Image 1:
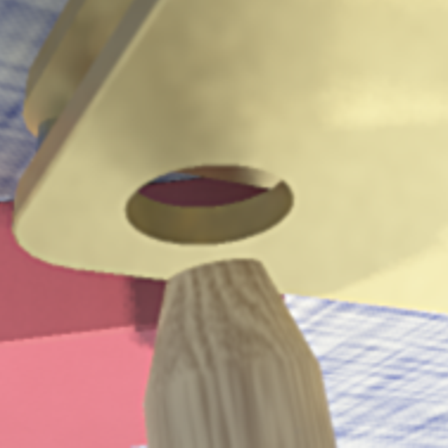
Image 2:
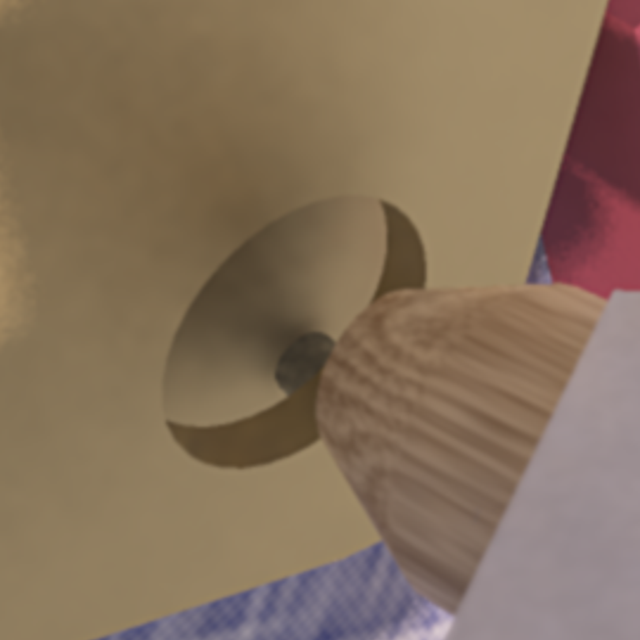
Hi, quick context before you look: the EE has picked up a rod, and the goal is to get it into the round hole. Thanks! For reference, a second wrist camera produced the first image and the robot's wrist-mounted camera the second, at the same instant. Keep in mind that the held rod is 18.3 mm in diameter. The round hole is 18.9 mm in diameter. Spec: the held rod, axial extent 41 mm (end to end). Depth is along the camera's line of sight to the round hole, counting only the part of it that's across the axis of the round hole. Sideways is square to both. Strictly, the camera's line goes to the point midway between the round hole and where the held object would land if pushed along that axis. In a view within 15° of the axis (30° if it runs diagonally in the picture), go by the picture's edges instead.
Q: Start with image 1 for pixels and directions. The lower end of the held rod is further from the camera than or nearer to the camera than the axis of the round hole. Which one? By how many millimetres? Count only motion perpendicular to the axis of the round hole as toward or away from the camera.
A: 1.6 mm further
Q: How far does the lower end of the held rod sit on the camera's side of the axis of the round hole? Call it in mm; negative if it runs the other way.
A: -1.6
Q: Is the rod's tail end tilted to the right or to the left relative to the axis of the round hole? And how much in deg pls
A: 5.9° right
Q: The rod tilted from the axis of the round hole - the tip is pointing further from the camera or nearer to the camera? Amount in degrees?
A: 10.0° nearer
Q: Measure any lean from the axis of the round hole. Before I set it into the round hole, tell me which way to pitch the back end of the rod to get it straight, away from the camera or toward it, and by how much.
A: Toward the camera by 10.0°
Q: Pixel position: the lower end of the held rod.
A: (215, 273)
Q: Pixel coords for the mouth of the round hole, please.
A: (210, 207)
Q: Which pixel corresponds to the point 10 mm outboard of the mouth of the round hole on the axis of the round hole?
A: (215, 297)
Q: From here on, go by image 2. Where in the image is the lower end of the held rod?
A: (383, 373)
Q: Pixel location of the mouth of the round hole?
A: (302, 331)
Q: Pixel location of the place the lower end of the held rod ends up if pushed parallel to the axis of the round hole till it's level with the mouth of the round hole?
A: (324, 316)
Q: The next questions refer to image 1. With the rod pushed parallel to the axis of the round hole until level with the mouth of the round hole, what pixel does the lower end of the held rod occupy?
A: (211, 214)
